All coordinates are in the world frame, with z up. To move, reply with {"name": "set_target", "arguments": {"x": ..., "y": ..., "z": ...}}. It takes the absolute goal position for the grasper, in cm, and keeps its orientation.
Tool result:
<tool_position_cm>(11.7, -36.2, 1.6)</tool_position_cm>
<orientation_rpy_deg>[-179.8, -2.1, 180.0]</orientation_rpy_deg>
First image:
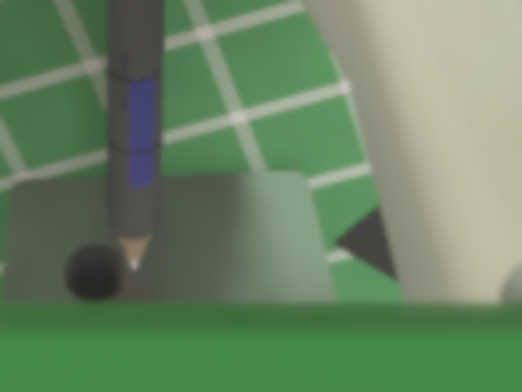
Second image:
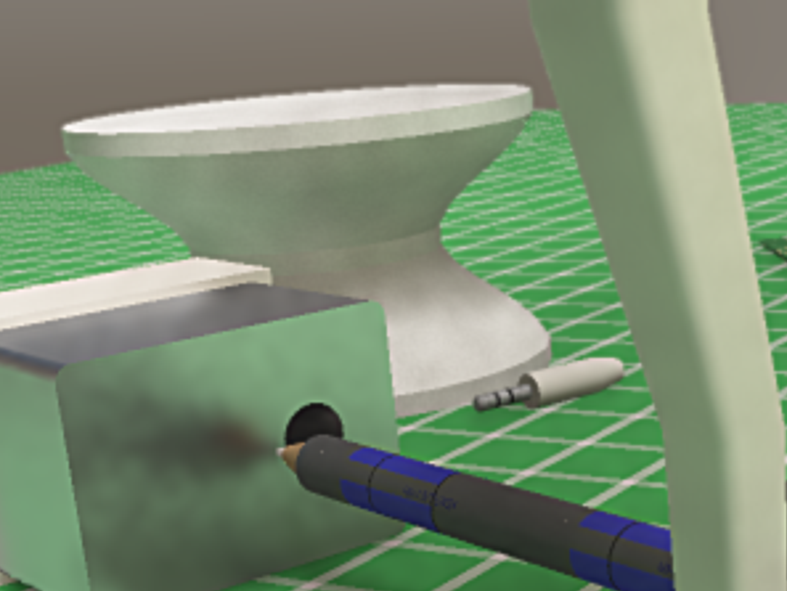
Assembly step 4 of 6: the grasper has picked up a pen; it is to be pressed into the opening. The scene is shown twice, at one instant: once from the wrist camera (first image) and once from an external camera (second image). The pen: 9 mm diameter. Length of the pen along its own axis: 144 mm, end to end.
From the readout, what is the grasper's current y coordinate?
-36.2 cm
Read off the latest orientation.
[-179.8, -2.1, 180.0]
